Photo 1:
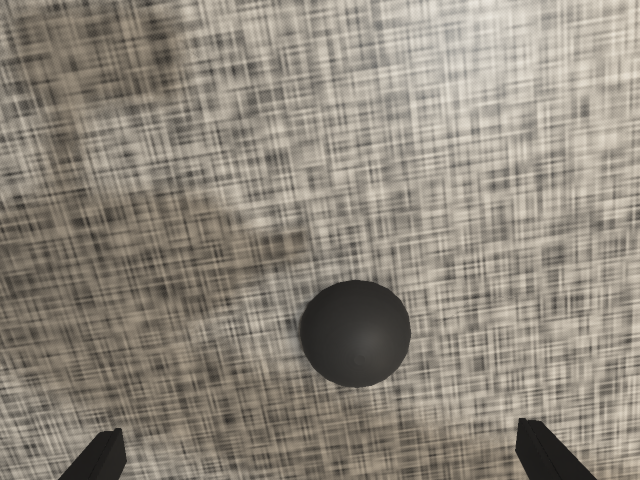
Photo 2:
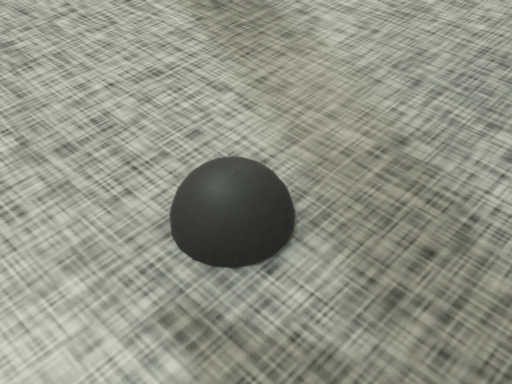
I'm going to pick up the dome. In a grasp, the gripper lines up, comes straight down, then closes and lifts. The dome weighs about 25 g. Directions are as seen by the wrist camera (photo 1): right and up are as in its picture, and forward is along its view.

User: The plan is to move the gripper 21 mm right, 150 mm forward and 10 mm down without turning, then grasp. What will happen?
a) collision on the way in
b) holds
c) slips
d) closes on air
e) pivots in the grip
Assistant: c

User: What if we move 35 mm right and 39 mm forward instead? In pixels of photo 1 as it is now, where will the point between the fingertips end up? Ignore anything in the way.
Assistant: [453, 386]

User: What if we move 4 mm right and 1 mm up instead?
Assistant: [339, 433]

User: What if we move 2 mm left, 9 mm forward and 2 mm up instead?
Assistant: [309, 415]

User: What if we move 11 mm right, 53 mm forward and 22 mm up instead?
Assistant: [359, 298]

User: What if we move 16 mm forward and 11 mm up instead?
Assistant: [320, 362]

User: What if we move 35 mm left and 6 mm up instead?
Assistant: [140, 408]
